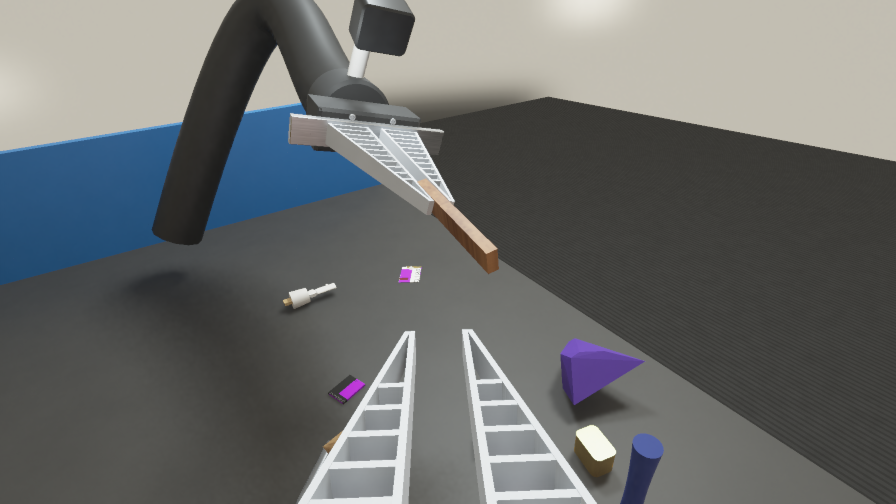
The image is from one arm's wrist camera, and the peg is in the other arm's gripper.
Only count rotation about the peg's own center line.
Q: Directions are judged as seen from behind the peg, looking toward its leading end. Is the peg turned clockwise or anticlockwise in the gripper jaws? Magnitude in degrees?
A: Clockwise, 24 degrees

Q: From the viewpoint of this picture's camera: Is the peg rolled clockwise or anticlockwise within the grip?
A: Anticlockwise

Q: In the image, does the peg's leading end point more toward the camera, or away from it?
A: Toward

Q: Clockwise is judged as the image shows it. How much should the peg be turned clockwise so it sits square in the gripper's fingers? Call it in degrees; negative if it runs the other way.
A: +24
